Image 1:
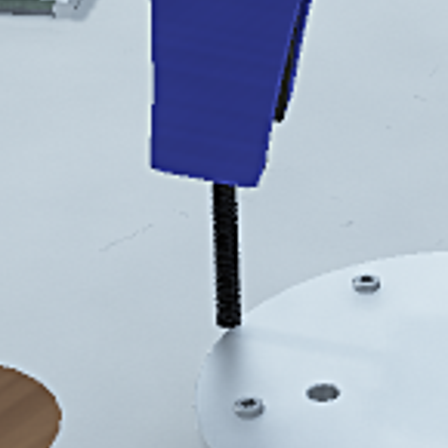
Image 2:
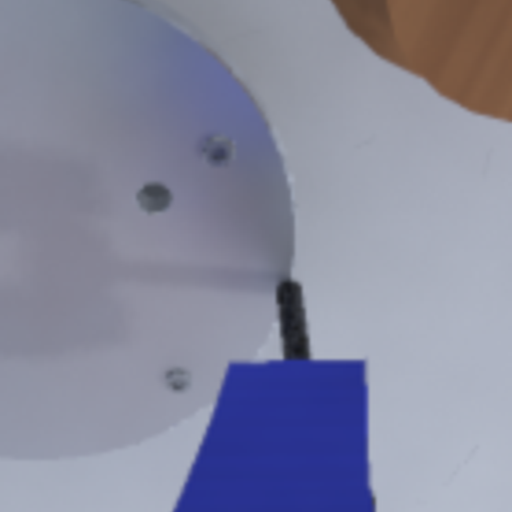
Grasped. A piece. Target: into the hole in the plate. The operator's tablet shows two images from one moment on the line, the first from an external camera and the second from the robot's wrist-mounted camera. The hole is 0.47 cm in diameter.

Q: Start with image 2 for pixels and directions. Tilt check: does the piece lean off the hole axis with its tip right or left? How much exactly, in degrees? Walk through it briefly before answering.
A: Tip at x=288, y=288
10 mm back along its center line: x=294, y=335
If it were straight, that would be at x=293, y=328
The difference has a component of 1.7 px right
At about 7.09 px/mm, that's 1.7 / 7.09 = 0.2 mm
Its back end leans asin(0.2 / 10) = 1° that way, so its tip points left
So: 1 degree left
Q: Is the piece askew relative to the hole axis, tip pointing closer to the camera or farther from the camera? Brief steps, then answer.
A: If it were straight, the piece would be seen about 35° from end-on
It's seen about 41° from end-on
Its back end leans 41 - 35 = 6° farther from the camera, so its tip points closer to the camera
So: Closer
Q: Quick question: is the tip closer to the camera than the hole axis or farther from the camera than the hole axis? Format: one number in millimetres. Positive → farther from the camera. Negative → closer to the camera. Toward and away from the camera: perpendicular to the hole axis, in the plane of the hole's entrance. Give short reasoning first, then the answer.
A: Image 2: tip at x=288, y=288, hole at x=153, y=199
Image 1: tip at x=229, y=323, hole at x=323, y=392
Let g be the gap along the axis, d the offset away from image 2's camera, and s the offset to the right in image 2
s ≈ 19.4 mm
In image 2 it looks 11.0 mm out along the axis: 0.49 g + 0.86 d - 0.13 s = 11.0
In image 1 it looks 11.1 mm out along the axis: 0.86 g + 0.49 d + 0.15 s = 11.1
Solving: g = 0.8 mm, d = 15.2 mm
So: 15.2
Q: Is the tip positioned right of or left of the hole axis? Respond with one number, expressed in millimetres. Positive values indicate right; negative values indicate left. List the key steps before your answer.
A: Tip at x=288, y=288, hole at x=153, y=199
Gap along the axis ≈ 0.8 mm
Pushed straight in, it lands at x=288, y=285
Its miss has a component of 134.5 px right
Scale that way ≈ 6.95 px/mm
Offset = 134.5 / 6.95 = 19.4 mm
So: 19.4
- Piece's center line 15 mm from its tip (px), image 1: x=225, y=233
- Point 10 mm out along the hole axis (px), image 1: x=320, y=333
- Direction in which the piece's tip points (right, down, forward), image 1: [0.02, 0.96, 0.29]
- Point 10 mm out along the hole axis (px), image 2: x=149, y=236
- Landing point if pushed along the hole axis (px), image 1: x=229, y=328
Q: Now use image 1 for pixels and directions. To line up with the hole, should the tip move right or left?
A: Right
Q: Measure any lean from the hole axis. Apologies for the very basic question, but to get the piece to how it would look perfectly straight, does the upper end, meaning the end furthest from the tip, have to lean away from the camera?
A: No
